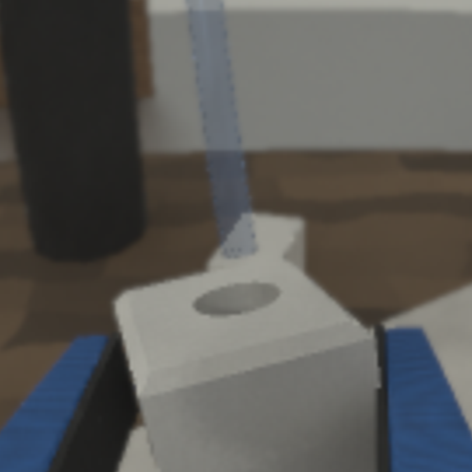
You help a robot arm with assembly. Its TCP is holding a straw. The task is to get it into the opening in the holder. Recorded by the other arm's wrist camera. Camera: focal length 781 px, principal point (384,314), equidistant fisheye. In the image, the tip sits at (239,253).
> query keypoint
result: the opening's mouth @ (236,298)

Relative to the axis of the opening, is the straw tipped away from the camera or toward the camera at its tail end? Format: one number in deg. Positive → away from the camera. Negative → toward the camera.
2

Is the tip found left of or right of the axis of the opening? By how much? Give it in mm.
right, 1.3 mm

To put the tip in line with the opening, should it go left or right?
left

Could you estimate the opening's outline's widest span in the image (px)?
89 px

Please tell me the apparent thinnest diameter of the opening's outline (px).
30 px

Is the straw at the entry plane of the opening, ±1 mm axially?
no

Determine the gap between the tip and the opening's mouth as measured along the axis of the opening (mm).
6.6 mm

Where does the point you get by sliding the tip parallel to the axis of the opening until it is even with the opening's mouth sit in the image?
(248,305)

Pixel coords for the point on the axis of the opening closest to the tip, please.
(228,247)
